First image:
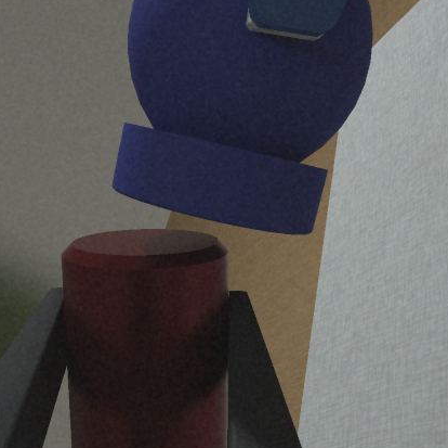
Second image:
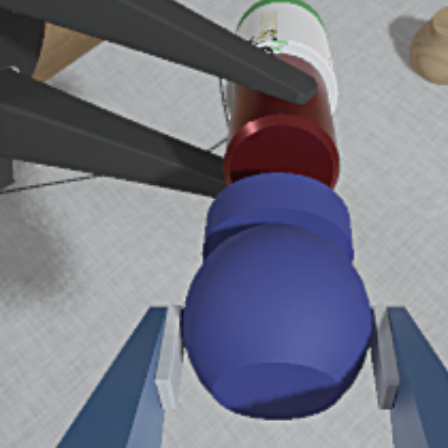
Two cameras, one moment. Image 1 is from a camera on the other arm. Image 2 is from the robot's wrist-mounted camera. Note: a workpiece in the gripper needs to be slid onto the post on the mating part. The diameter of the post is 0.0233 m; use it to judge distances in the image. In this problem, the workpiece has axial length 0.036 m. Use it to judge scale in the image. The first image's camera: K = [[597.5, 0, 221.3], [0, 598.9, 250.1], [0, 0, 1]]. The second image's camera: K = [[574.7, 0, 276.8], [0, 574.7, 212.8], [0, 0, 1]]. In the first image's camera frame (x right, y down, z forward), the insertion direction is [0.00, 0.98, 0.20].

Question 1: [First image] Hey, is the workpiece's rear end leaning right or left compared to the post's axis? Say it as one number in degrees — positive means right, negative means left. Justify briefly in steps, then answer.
Leading end at (212, 208)
20 mm back along its center line: (245, 65)
If it were straight, that would be at (212, 60)
The difference has a component of 33.4 px right
At about 7.38 px/mm, that's 33.4 / 7.38 = 4.5 mm
Its rear end leans asin(4.5 / 20) = 13° that way, so its leading end points left
Final answer: +13
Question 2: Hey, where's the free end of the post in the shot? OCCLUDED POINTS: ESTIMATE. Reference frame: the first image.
(145, 240)
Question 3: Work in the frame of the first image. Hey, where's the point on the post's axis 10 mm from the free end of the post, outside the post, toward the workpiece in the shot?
(144, 168)
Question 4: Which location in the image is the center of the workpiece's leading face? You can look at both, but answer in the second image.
(278, 224)
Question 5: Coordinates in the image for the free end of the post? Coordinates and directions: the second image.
(281, 172)
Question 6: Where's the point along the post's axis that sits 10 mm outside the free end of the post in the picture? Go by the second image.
(281, 200)
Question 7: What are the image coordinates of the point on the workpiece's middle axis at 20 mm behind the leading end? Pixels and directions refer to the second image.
(277, 309)
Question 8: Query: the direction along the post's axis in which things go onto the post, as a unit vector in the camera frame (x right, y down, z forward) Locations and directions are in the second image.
[0.00, -0.56, 0.83]
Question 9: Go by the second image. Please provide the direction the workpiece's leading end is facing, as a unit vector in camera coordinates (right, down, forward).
[0.01, -0.73, 0.68]
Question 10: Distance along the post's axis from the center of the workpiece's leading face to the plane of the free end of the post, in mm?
4.3 mm
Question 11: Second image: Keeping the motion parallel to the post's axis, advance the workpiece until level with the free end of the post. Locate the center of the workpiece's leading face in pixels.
(278, 212)
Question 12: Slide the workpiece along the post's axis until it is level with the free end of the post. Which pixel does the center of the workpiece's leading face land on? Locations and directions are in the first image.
(212, 239)
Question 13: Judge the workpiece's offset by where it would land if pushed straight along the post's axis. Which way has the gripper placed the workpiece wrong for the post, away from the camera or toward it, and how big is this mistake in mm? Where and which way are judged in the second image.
Away from the camera, 9.4 mm.
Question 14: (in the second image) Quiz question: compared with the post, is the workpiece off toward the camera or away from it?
Away from it
